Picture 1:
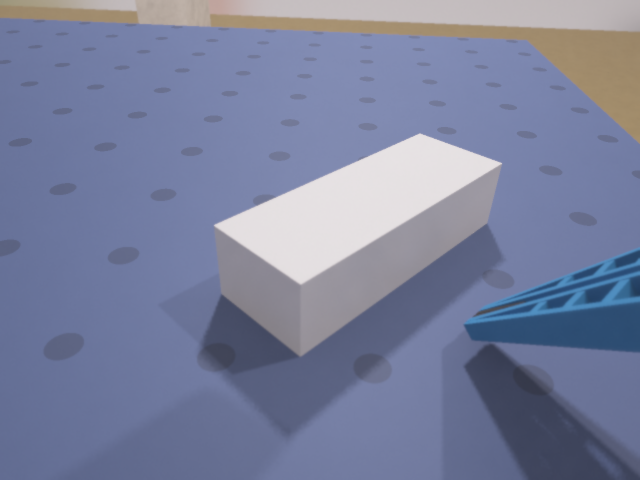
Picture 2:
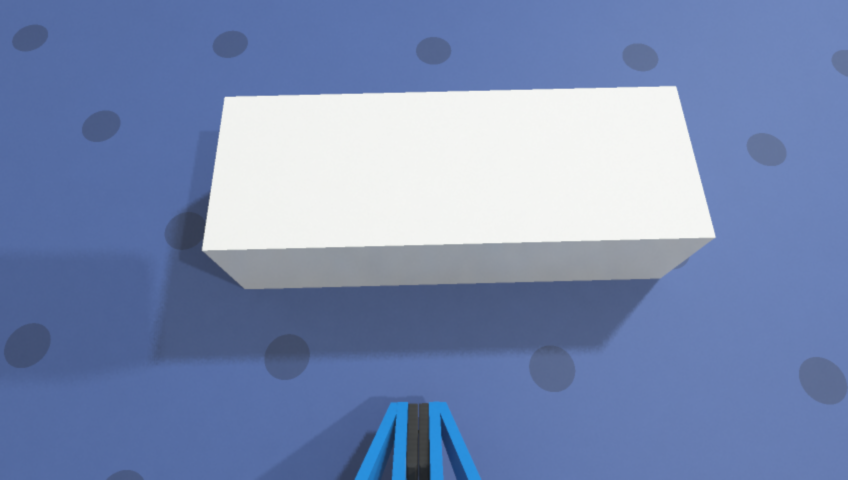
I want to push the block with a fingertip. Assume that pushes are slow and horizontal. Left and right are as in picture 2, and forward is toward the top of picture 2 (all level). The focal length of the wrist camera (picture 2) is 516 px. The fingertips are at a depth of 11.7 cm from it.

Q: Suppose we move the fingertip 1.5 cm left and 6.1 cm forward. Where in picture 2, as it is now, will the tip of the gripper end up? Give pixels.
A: [362, 176]

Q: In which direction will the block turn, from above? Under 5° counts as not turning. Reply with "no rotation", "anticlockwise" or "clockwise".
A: clockwise
